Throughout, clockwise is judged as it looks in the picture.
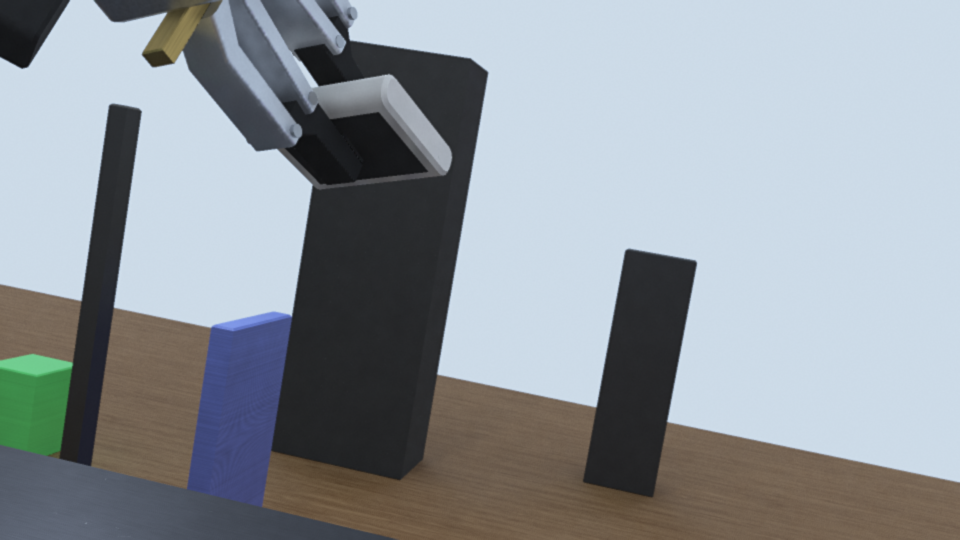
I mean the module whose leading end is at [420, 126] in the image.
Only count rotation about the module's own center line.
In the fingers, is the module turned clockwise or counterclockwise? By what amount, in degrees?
8° counterclockwise

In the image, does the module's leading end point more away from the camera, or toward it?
Toward

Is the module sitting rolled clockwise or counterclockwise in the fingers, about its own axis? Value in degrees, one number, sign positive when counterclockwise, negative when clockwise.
+8
